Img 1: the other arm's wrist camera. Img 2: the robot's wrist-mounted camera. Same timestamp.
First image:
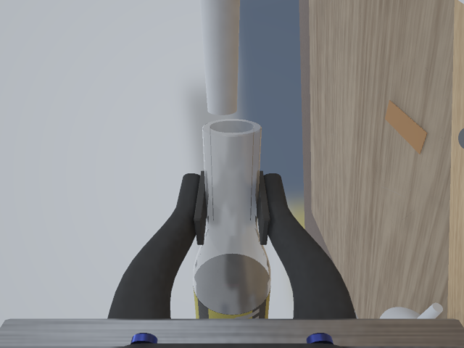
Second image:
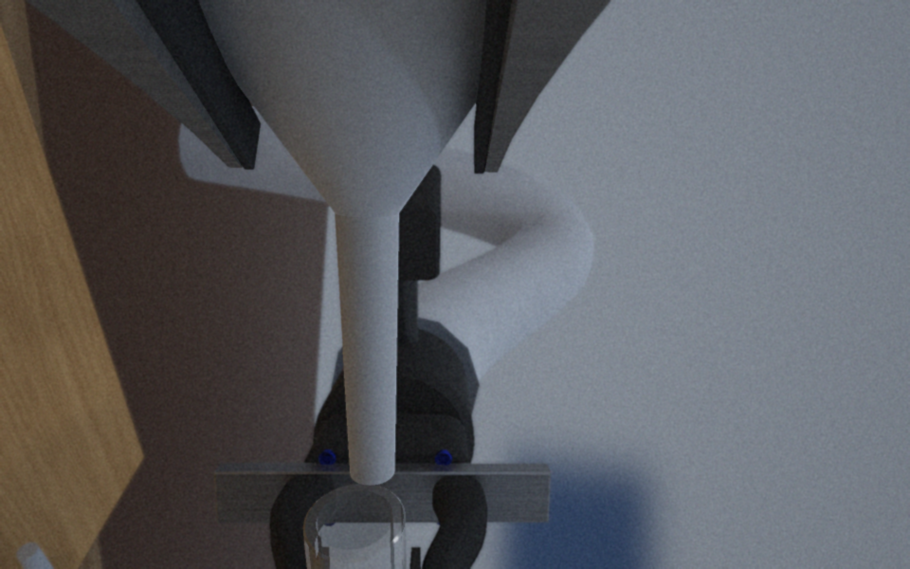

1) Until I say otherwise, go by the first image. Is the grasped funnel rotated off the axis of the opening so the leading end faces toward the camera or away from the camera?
away

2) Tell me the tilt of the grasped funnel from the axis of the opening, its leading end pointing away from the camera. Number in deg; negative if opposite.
6

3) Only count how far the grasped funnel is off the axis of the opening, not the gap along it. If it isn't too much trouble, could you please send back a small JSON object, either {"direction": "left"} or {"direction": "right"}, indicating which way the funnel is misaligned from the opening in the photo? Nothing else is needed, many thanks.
{"direction": "left"}

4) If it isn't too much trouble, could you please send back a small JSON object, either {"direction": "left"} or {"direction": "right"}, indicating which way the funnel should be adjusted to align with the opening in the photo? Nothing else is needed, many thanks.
{"direction": "right"}

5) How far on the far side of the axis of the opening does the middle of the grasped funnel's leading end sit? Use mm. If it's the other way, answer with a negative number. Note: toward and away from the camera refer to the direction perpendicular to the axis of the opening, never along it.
-5.3

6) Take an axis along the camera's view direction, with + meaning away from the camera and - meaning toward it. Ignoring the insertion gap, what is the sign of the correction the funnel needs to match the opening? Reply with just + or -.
+
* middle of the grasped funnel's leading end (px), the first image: (222, 110)
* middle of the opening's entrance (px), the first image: (232, 126)
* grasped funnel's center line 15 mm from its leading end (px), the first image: (221, 54)
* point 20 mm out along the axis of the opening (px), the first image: (232, 57)
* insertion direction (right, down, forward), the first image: [0.00, 0.90, 0.43]
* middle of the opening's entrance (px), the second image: (355, 518)
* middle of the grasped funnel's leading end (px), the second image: (372, 471)
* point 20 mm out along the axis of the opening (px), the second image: (349, 428)
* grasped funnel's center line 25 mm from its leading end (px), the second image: (369, 349)
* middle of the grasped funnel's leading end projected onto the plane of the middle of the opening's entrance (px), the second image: (373, 496)
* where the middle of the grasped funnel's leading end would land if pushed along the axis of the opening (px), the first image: (222, 131)
